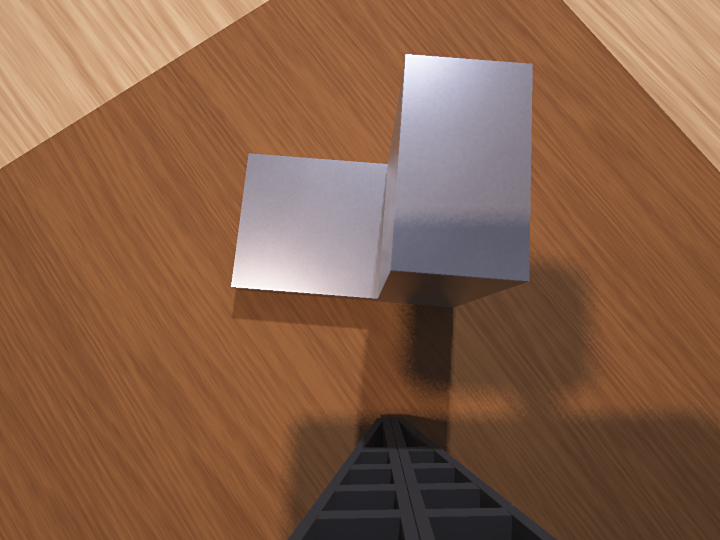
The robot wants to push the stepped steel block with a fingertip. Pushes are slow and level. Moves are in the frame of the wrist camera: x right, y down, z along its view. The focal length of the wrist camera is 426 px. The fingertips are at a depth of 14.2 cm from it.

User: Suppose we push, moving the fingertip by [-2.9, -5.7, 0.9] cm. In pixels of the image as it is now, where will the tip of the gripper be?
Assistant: [307, 259]

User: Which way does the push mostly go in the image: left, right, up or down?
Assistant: up

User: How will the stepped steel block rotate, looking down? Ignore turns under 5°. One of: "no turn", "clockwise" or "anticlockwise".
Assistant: clockwise

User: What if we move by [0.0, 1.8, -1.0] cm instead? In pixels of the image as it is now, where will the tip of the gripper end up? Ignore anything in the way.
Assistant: [392, 500]

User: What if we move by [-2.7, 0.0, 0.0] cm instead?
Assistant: [309, 429]

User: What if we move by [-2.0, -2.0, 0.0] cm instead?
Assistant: [330, 368]

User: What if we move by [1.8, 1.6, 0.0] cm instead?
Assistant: [443, 478]
